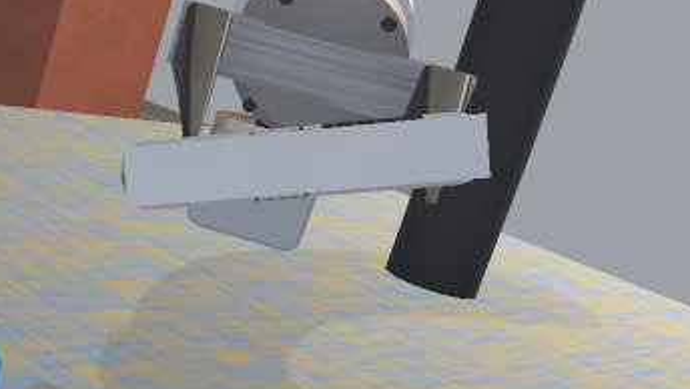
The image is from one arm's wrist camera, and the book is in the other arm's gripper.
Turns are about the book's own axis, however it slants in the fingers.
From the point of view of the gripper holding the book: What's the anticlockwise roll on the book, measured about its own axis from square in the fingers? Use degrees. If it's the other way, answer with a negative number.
-21
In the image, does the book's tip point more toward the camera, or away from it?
Toward
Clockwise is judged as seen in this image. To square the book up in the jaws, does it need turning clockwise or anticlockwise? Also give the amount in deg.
21° clockwise
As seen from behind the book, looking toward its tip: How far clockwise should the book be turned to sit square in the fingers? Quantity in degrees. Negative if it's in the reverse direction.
-21
